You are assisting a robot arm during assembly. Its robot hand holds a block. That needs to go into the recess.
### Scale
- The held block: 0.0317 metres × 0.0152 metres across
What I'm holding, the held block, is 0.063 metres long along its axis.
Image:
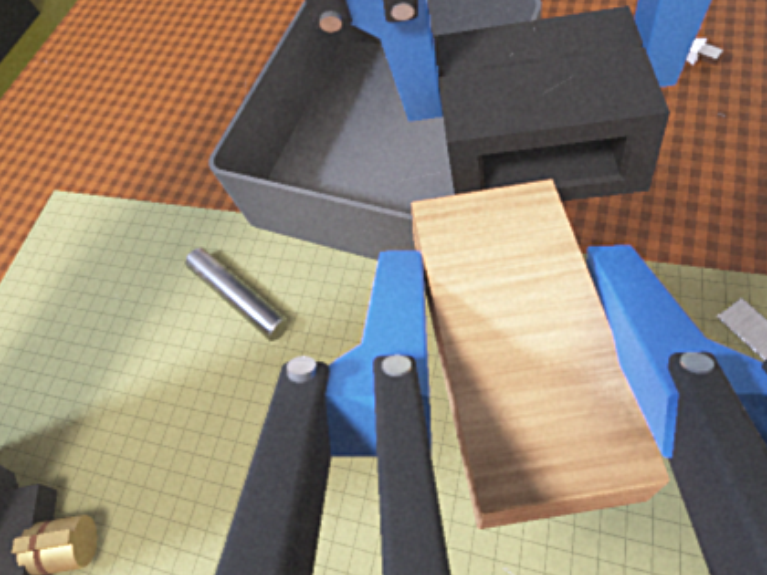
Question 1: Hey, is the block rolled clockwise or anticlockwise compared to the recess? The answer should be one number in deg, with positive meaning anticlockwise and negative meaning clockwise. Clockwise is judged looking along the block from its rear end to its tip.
-6
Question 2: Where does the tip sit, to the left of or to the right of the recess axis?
Left
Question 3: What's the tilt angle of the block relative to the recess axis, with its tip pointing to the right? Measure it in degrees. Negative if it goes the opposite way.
-7
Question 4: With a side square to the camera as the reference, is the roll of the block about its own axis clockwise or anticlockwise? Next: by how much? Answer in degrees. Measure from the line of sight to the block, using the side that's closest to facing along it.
Clockwise, 12 degrees
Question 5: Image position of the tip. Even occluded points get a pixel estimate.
[479, 208]
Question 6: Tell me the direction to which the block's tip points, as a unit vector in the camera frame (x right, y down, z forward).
[-0.13, -0.77, 0.63]
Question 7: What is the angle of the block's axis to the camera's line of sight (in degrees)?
59 degrees
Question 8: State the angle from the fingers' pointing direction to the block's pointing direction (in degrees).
34 degrees
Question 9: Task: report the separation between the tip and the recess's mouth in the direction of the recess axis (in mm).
10 mm
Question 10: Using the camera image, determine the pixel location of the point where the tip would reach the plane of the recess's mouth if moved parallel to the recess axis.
[474, 174]
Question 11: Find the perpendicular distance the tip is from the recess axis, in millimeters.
19 mm
